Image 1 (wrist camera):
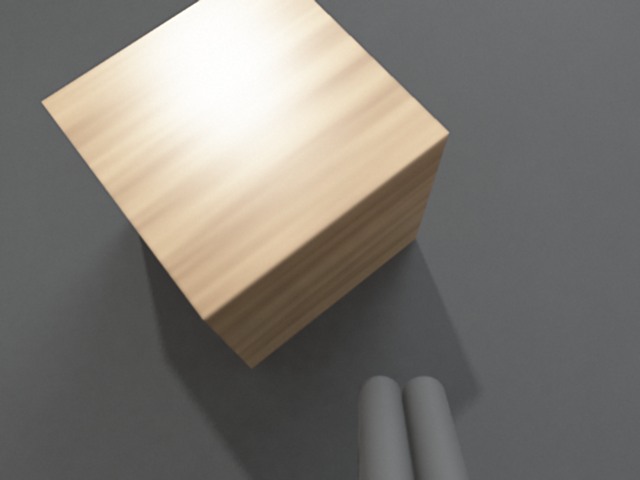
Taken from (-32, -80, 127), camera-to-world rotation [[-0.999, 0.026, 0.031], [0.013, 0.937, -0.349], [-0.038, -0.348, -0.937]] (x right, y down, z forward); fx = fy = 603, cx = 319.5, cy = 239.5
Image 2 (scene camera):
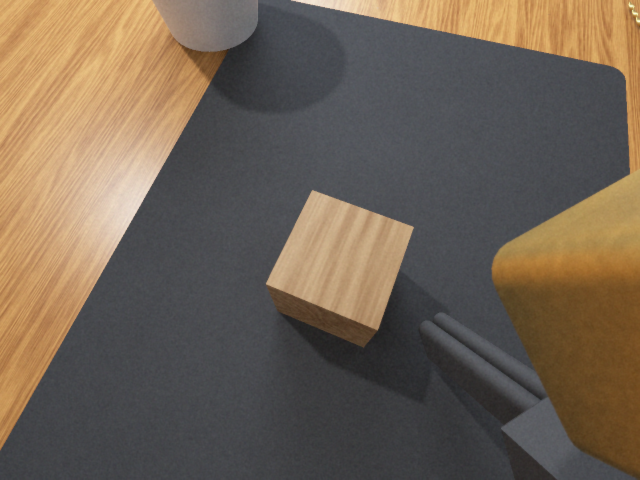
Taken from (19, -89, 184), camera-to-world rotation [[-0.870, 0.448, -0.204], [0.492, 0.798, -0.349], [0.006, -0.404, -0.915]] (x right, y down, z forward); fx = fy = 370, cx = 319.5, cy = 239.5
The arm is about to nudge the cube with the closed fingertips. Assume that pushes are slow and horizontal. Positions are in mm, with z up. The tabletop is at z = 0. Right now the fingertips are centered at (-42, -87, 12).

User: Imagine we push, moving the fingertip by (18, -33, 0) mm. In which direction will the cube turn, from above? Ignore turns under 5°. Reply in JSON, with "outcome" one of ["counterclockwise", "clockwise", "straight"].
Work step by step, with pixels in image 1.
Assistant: The push goes from (399, 421) to (299, 250).
In image 1, it goes mostly up.
The center of mass is at (259, 181). Projected to the push's height, it's at (266, 203).
The push's line passes through the center of mass.
Pushing up, through the center of mass, slides it with almost no turn.
Answer: {"outcome": "straight"}

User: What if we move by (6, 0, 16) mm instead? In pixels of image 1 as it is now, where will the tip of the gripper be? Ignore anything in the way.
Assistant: (367, 414)

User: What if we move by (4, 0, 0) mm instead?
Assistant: (376, 421)
